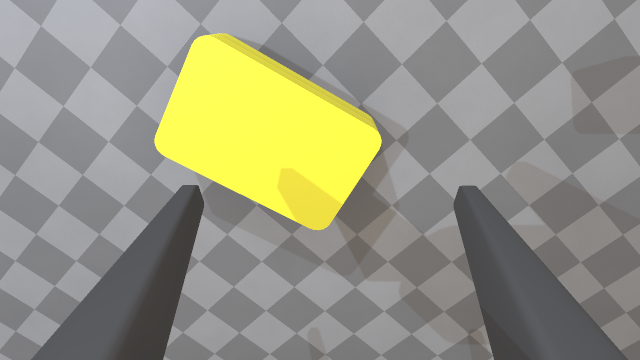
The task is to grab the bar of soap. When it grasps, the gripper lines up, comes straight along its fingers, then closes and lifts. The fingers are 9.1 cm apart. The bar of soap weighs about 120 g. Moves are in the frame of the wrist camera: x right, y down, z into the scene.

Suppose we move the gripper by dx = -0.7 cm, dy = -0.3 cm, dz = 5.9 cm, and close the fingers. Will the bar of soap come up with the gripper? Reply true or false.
false
